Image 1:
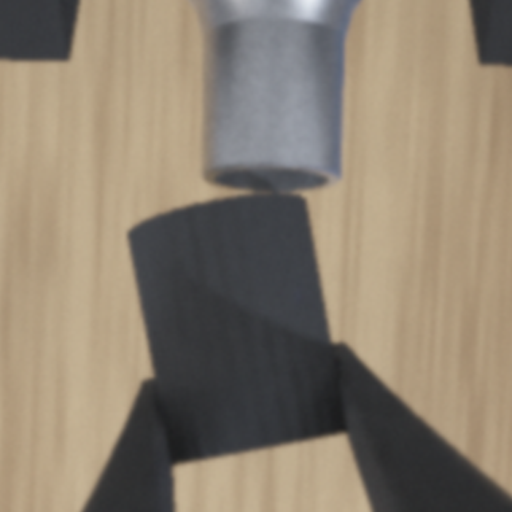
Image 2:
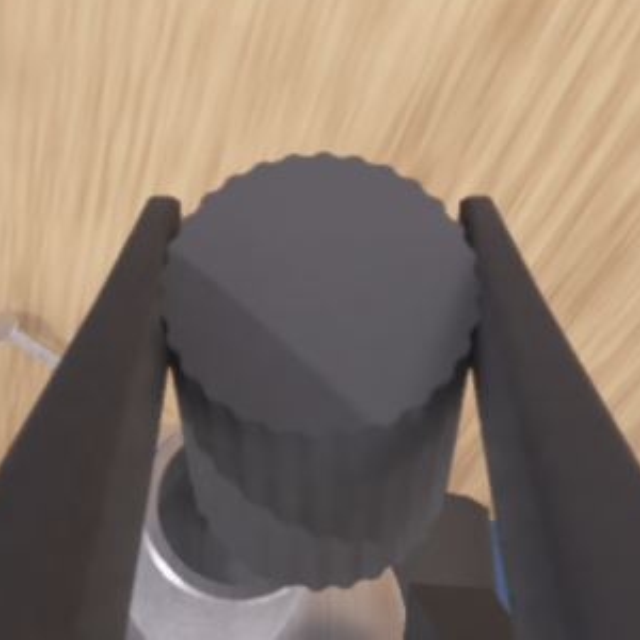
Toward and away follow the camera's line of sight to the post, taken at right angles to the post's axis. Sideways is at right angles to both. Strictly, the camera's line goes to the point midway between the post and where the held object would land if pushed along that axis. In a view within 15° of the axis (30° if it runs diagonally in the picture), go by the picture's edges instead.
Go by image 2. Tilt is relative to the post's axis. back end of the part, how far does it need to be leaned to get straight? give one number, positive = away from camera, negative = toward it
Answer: +6°

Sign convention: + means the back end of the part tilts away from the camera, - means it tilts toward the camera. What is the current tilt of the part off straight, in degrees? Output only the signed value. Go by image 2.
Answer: -6

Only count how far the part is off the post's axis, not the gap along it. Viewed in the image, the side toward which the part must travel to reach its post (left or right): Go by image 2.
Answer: Left

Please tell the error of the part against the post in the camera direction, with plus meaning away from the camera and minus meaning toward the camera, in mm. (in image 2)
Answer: +4.0 mm

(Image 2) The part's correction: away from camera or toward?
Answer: Toward the camera.

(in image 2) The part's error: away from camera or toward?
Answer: Away from the camera.

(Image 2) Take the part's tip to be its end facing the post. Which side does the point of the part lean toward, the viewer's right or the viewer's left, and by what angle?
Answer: The viewer's right, 10°

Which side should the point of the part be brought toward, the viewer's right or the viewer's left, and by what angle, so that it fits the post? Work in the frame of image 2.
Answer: The viewer's left, 10°
